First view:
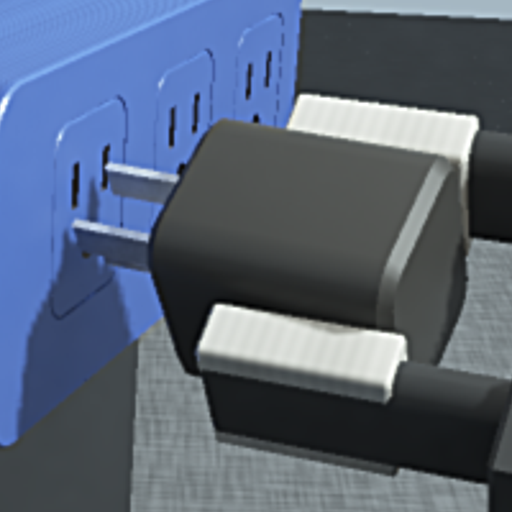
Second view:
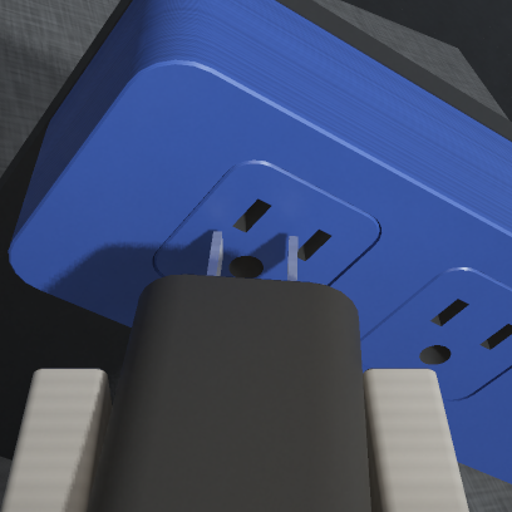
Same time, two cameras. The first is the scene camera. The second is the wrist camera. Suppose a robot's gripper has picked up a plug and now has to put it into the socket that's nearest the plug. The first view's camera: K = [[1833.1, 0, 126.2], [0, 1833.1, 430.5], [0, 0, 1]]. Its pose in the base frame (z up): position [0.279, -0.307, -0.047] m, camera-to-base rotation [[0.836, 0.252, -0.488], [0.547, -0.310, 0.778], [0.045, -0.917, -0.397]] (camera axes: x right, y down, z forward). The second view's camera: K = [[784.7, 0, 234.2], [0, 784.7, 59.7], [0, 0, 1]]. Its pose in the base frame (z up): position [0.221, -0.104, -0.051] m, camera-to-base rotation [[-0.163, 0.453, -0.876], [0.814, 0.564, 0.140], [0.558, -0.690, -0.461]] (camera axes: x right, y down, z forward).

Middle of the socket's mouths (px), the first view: [89, 206]
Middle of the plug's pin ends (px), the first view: [100, 227]
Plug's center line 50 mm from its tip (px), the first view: [383, 285]
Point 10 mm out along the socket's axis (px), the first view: [145, 215]
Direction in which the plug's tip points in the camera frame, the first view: [-0.89, -0.22, 0.41]
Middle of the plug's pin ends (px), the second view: [255, 267]
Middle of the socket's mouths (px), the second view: [265, 248]
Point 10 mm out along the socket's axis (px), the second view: [267, 294]
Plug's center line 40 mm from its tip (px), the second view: [235, 494]
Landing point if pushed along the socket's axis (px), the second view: [254, 258]
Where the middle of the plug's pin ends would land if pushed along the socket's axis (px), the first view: [88, 225]

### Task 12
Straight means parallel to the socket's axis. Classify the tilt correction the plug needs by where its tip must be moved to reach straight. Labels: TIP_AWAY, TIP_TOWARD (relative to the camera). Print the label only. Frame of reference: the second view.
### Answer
TIP_TOWARD

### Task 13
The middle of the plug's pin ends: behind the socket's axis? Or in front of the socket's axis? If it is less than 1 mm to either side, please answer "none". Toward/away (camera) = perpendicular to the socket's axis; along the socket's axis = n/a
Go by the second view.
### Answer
Behind

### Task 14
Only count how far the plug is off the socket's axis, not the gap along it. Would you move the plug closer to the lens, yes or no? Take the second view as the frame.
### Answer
Yes

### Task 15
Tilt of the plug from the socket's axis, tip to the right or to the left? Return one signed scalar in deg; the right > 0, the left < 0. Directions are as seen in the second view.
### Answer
5

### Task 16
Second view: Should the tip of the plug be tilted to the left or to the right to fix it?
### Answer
The tip should be tilted to the left.

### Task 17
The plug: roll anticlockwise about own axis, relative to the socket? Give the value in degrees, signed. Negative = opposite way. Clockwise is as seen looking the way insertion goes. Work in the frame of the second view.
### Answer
34

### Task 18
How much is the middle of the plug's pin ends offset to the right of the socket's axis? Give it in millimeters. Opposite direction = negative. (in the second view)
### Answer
-1.9

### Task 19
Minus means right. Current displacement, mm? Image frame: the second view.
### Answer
1.9 mm
